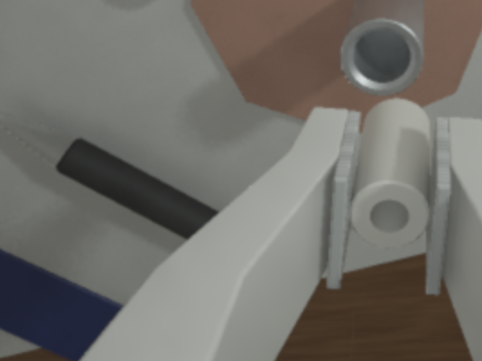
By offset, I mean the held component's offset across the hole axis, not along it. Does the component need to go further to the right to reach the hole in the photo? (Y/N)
N
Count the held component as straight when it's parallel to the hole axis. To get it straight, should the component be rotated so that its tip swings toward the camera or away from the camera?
Away from the camera
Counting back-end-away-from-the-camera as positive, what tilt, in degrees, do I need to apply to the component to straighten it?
-3 degrees
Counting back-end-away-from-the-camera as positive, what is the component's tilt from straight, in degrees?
3 degrees
